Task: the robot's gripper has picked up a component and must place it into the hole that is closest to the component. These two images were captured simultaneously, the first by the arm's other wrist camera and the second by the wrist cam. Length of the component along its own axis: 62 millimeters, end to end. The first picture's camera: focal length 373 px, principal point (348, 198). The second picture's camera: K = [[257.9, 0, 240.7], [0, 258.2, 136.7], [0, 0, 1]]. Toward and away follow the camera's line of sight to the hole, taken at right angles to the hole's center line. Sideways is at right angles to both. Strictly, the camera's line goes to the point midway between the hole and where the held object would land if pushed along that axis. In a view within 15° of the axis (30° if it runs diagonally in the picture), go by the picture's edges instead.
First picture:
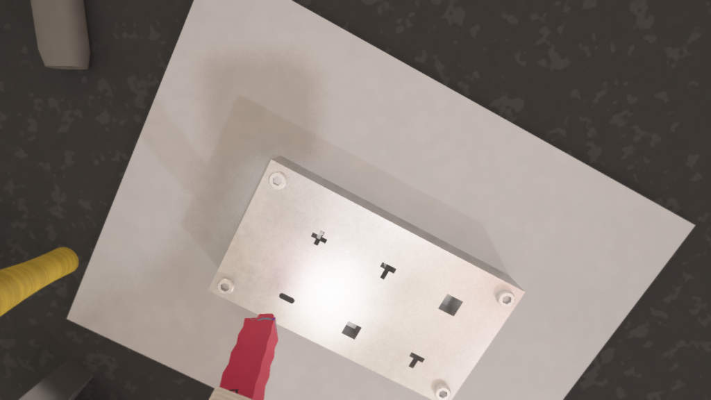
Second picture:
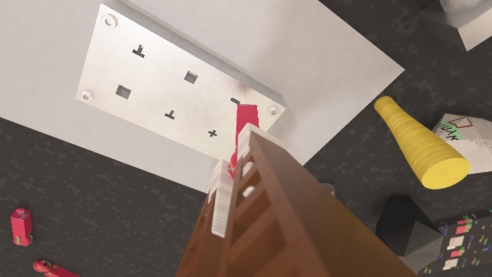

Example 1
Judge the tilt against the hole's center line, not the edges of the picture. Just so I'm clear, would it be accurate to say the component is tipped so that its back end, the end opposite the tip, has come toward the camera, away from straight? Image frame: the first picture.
No
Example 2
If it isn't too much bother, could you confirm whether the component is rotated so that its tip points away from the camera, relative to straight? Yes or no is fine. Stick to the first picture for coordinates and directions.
No
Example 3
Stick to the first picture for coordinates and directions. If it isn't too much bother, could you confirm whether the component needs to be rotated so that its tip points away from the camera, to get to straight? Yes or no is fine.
Yes
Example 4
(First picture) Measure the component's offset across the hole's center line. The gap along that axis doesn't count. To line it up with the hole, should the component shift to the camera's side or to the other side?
the camera's side
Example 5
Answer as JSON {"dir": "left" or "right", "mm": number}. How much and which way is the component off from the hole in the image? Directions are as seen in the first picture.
{"dir": "left", "mm": 4.4}
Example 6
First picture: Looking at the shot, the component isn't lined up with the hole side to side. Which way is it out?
Left
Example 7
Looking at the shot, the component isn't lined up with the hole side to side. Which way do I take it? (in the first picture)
Right
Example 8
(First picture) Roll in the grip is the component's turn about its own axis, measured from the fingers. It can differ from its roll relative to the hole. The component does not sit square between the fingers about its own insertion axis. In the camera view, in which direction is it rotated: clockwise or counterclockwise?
Counterclockwise
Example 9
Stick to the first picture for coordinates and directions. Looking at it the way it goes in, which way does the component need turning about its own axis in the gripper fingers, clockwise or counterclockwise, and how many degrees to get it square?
30° clockwise
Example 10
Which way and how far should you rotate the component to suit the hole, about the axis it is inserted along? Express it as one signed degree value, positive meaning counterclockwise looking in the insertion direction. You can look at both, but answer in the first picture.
-30°
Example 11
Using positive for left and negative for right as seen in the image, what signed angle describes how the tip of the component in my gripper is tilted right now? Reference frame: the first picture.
5°
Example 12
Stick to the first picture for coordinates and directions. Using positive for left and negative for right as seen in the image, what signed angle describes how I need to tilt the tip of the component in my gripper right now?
-5°
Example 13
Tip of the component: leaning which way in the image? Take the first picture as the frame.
Left
